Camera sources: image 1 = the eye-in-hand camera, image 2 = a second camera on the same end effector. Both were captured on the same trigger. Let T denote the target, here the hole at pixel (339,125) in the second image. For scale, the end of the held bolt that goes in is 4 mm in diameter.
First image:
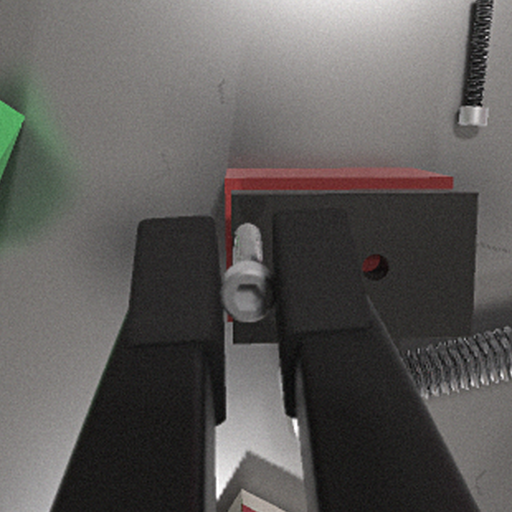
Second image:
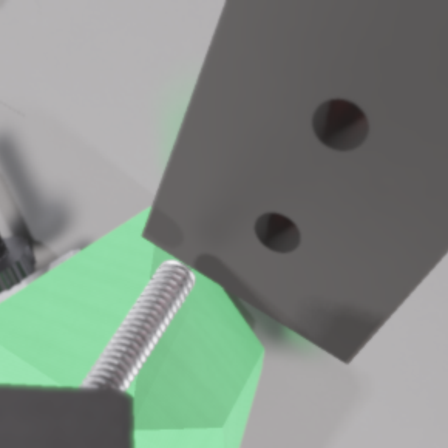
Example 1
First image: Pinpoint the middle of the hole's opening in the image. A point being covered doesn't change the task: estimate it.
x=375, y=267
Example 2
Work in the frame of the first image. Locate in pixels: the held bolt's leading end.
x=247, y=235
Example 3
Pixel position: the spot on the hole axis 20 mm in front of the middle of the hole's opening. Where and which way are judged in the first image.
x=406, y=299
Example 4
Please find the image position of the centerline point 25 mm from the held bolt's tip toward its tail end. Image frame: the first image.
x=248, y=287
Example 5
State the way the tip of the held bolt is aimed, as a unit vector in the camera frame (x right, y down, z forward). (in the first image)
[-0.08, -0.23, 0.97]
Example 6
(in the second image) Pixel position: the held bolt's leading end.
x=178, y=274
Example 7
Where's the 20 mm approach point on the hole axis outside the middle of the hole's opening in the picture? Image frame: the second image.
x=207, y=295
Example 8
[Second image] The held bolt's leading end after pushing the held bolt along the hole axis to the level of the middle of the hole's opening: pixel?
x=194, y=253
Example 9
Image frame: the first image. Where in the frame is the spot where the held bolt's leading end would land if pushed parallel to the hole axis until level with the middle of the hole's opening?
x=247, y=232
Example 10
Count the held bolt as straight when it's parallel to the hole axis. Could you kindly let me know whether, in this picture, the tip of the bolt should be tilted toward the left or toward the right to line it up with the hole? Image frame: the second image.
The tip should be tilted toward the right.
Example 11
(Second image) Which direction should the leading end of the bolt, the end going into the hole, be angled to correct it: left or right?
right
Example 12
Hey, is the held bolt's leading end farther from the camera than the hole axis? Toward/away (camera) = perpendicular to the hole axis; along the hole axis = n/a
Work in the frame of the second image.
yes
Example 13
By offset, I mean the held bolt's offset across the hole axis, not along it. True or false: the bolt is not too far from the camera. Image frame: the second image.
False
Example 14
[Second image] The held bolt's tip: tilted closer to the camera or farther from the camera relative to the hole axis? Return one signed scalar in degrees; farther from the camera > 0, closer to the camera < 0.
0
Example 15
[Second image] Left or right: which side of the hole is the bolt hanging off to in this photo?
left
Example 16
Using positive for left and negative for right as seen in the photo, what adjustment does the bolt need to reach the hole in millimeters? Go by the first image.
-21 mm
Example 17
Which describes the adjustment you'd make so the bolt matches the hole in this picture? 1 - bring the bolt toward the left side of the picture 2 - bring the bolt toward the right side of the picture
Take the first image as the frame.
2
